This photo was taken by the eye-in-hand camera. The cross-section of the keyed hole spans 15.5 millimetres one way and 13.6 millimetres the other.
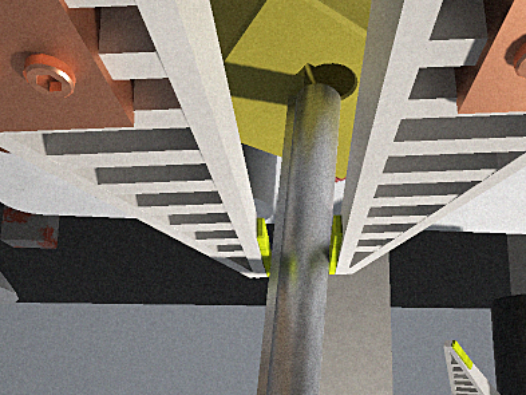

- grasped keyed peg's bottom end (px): [318, 100]
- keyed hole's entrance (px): [329, 84]
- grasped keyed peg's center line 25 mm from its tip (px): [311, 181]
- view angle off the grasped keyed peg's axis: 49 deg
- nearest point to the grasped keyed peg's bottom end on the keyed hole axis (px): [329, 88]
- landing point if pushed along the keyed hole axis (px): [318, 95]
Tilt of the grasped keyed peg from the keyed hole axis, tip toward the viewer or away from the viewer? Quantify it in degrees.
5 deg away
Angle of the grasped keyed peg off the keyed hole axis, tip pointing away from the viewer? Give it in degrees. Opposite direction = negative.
5
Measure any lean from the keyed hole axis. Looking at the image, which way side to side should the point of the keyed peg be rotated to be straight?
Left
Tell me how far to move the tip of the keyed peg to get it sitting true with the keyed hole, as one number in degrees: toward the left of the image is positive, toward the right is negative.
5°
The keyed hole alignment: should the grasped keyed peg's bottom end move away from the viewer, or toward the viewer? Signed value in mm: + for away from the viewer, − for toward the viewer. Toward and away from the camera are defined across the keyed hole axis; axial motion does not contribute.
-4.3
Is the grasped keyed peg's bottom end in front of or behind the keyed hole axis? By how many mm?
4.3 mm behind
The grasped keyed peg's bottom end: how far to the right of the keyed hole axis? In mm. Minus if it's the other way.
-2.9
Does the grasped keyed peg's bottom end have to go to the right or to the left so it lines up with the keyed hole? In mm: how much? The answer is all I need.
2.9 mm right
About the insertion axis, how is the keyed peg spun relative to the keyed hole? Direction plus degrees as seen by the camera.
CCW 39°
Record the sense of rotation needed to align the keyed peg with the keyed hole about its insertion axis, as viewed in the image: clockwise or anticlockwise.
clockwise
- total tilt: 7 deg
